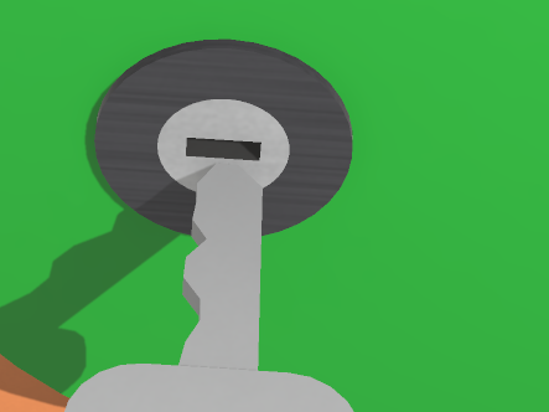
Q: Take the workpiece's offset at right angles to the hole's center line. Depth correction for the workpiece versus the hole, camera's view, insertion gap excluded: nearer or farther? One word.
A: nearer
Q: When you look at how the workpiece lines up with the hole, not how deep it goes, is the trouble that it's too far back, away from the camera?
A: Yes
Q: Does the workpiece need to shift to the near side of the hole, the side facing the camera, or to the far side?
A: near
